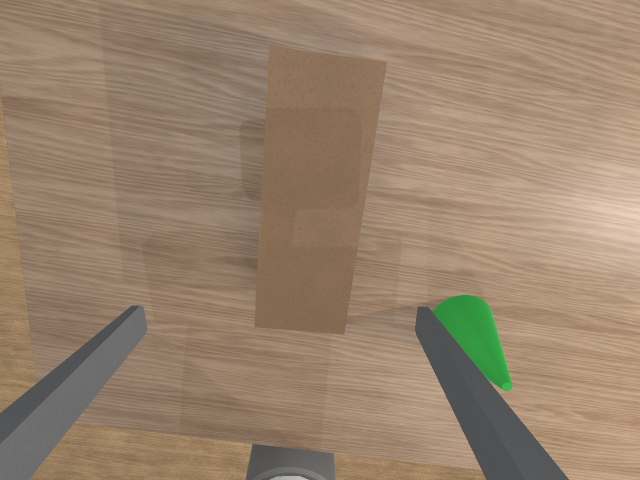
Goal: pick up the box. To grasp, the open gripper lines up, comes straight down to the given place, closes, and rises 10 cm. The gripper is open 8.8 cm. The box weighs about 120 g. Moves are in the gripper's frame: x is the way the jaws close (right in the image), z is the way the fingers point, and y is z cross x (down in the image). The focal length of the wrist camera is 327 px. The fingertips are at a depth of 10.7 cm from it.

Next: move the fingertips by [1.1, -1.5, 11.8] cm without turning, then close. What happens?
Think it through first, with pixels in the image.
Open fingertips: [247, 197] and [381, 198]
Their height above the table: 2.1 cm
Way in: clear.
The fingers overlap it by 3.3 cm from their tips.
Width at the pads: 5.8 cm
Once gripped, the pads press on it about 5° from head-on.
Weight: about 120 g
Center of mass: [312, 201], 0.2 cm horizontally from the middle of where it's gripped
The pads can hold that.
Answer: It's held firmly, and lifts cleanly.

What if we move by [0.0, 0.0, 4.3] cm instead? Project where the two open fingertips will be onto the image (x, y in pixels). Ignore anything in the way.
[191, 264] and [387, 265]

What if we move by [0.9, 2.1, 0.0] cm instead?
[181, 371] and [434, 370]

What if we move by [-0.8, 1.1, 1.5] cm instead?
[148, 321] and [380, 321]

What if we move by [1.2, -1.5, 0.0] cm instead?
[176, 275] and [458, 276]

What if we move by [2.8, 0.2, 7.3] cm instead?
[264, 245] and [426, 246]

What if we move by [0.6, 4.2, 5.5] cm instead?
[220, 329] and [387, 329]

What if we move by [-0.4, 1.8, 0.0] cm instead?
[140, 364] and [397, 364]
